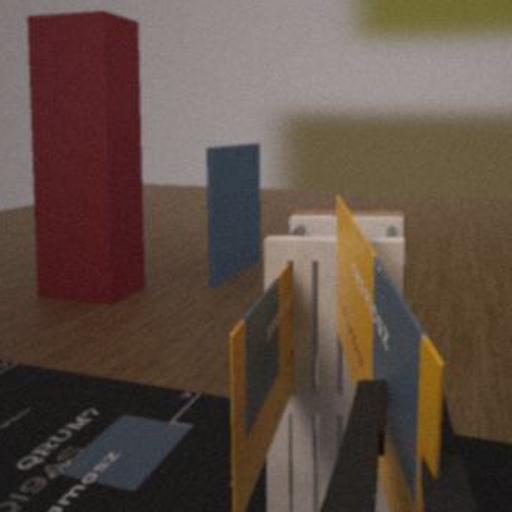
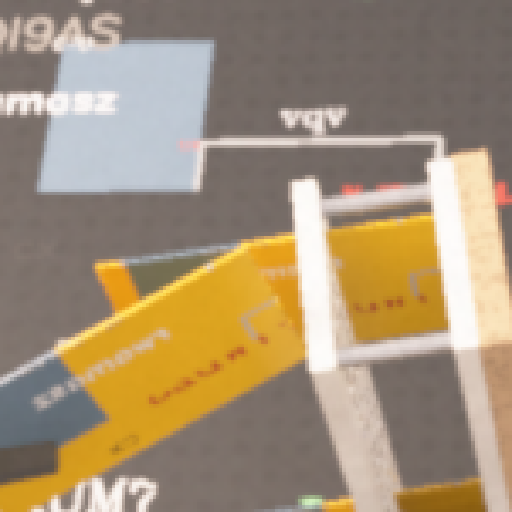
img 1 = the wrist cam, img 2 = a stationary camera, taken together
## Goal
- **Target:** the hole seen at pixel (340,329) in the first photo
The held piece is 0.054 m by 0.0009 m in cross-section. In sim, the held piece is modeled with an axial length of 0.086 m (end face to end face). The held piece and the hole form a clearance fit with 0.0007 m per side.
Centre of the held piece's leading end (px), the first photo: (337, 264)
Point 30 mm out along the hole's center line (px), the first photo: (324, 380)
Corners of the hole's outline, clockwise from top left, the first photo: (336, 261), (342, 261), (343, 396), (337, 396)
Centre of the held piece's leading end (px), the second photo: (279, 302)
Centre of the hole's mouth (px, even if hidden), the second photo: (325, 357)
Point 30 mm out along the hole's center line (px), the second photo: (208, 375)
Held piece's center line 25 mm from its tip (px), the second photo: (188, 353)
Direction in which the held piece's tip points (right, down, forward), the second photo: [0.86, -0.50, 0.14]
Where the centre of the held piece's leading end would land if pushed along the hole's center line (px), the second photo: (306, 298)
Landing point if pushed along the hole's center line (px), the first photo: (340, 257)
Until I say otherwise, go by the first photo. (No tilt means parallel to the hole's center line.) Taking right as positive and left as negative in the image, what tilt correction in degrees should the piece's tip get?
21°
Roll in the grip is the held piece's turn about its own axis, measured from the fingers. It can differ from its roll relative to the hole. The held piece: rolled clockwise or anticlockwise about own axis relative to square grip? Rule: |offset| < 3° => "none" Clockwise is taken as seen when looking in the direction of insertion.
none
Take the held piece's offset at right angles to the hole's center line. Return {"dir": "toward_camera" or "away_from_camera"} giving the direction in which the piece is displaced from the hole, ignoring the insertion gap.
{"dir": "toward_camera"}
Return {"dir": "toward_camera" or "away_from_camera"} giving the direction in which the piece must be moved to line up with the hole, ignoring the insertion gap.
{"dir": "away_from_camera"}
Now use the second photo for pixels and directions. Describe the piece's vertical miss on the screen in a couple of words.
Too far up
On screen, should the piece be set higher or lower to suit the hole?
lower
